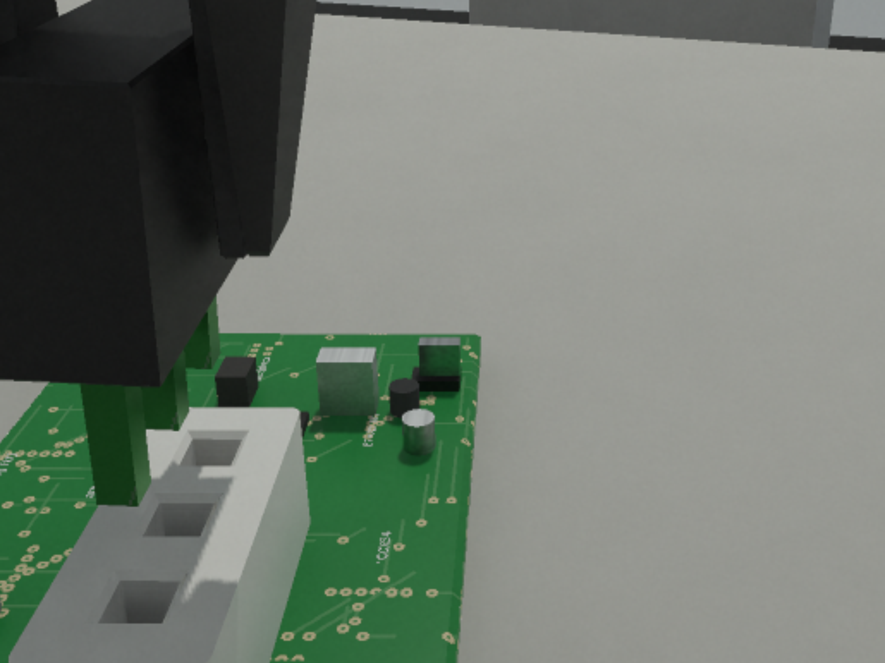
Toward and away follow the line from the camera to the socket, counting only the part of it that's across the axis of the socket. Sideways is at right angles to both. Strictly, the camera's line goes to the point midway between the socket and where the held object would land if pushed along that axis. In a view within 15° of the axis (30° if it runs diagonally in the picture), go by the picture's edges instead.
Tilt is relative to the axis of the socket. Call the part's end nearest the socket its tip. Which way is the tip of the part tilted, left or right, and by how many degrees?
Left, 2.7 degrees
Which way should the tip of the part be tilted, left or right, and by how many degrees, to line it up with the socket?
Right, 2.7 degrees
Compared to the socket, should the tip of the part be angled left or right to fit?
Right.
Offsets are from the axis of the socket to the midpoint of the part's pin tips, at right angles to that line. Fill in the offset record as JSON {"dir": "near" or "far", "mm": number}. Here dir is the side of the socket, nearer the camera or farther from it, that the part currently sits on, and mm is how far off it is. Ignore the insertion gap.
{"dir": "far", "mm": 1.7}
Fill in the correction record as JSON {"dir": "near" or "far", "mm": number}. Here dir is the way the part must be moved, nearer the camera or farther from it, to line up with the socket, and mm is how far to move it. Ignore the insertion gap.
{"dir": "near", "mm": 1.7}
